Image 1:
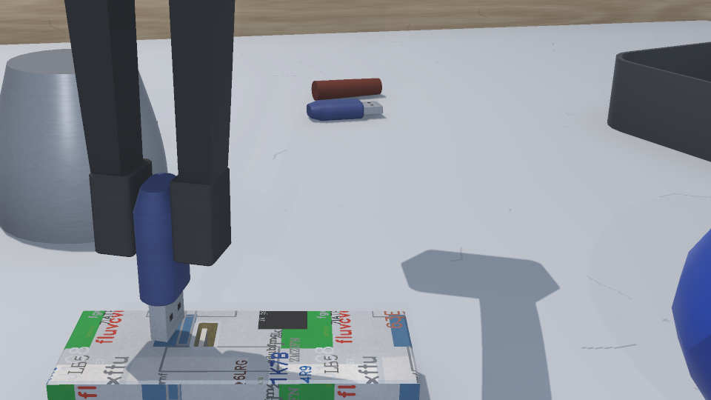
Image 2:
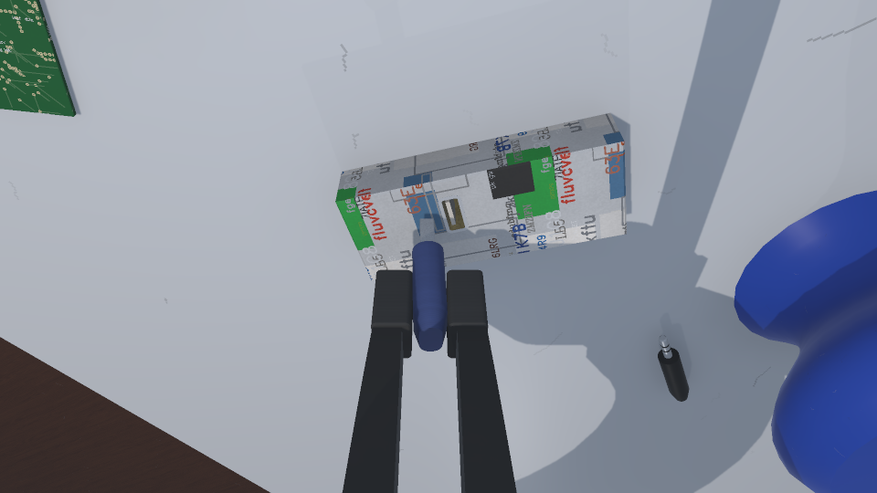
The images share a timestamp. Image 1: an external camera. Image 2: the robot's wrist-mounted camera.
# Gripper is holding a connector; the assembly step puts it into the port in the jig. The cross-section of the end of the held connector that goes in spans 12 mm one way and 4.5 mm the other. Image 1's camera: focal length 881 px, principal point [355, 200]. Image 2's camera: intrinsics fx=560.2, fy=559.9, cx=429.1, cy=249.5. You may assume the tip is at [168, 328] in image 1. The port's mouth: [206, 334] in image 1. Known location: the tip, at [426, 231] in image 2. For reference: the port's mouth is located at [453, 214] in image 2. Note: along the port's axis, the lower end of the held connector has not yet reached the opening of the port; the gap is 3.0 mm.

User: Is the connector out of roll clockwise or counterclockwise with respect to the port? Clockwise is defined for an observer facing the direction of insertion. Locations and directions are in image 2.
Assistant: clockwise
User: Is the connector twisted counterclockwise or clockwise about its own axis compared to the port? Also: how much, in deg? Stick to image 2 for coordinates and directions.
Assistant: 14 degrees clockwise
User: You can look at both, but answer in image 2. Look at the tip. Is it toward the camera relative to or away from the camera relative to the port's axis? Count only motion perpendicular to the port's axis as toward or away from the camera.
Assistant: away
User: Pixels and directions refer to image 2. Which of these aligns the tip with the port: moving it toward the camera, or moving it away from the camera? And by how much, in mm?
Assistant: 4.2 mm toward
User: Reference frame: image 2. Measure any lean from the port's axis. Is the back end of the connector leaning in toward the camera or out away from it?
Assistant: away
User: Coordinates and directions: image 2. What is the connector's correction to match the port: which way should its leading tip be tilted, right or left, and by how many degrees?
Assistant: Right, 2 degrees
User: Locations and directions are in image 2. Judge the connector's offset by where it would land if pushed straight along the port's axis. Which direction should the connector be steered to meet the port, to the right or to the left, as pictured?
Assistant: It should be steered to the right.
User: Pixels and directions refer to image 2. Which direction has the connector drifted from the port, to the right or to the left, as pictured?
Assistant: It has drifted to the left.
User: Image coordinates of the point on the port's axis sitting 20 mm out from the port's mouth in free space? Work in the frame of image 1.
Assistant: [203, 265]
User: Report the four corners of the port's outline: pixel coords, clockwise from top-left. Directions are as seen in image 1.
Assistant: [199, 322], [218, 322], [213, 346], [193, 346]
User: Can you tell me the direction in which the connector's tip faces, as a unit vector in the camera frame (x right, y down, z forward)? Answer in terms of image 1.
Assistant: [-0.04, 0.90, 0.44]
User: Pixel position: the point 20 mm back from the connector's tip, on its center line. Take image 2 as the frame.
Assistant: [428, 278]
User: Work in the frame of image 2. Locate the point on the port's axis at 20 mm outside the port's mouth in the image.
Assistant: [455, 256]
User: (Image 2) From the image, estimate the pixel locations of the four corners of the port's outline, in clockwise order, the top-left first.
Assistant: [441, 201], [457, 197], [465, 227], [450, 230]
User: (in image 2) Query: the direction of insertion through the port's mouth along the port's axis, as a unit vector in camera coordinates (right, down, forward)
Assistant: [0.00, -0.67, 0.74]
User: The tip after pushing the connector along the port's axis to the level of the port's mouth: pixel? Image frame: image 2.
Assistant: [426, 225]
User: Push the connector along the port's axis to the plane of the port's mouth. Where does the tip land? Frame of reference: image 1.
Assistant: [168, 338]
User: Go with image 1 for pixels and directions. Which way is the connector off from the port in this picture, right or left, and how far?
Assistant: Left, 9.7 mm
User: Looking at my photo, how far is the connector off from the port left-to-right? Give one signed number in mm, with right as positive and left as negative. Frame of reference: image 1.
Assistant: -9.7 mm
